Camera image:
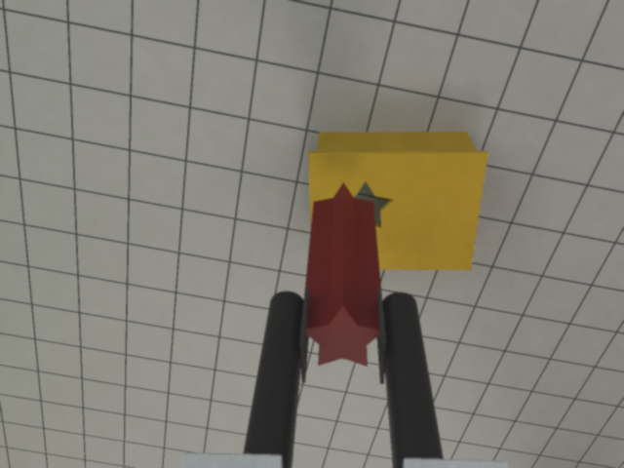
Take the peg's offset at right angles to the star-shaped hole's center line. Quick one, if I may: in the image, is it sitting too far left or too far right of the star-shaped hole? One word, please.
left
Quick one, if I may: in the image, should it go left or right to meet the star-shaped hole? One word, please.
right
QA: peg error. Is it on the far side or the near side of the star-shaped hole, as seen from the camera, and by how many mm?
Near side, 13.2 mm
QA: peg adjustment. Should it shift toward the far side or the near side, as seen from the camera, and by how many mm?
Far side, 13.2 mm
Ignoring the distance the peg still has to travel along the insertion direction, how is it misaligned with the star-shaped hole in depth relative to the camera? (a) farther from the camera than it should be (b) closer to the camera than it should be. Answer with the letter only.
b
